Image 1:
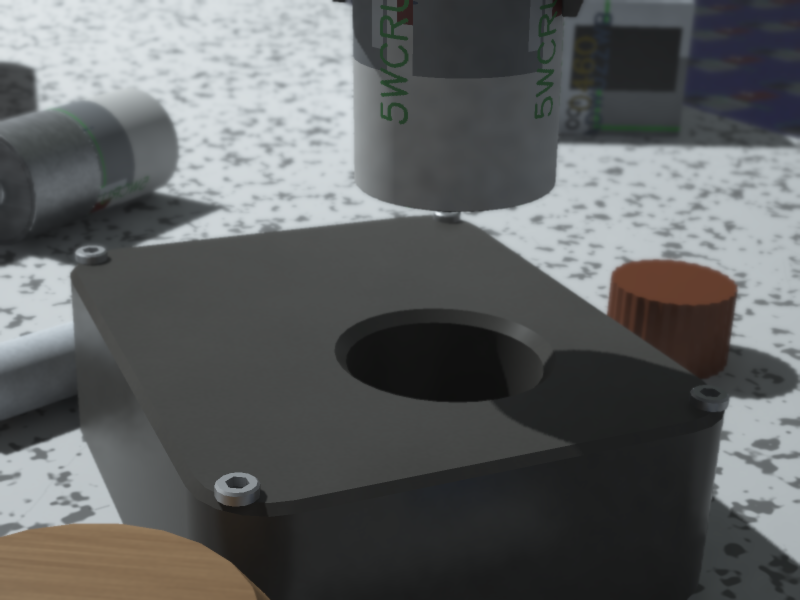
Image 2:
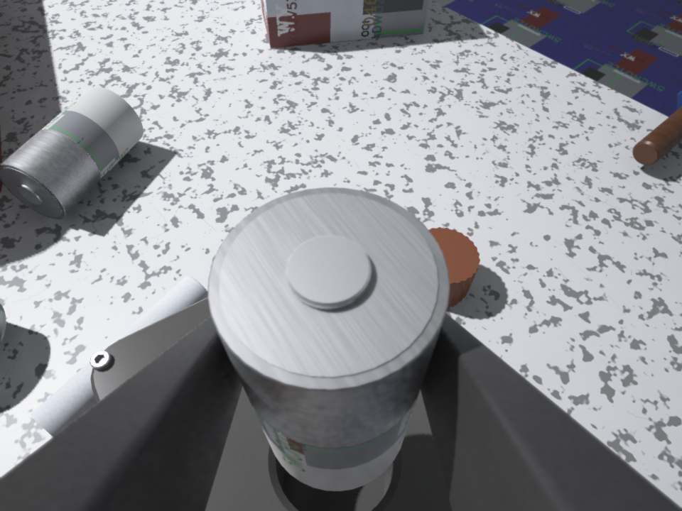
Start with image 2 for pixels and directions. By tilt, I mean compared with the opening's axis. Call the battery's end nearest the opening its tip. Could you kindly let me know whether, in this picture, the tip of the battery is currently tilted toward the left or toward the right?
The tip is tilted toward the right.
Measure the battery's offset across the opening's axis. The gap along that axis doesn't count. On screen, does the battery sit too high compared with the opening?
Yes
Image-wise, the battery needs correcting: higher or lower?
Lower
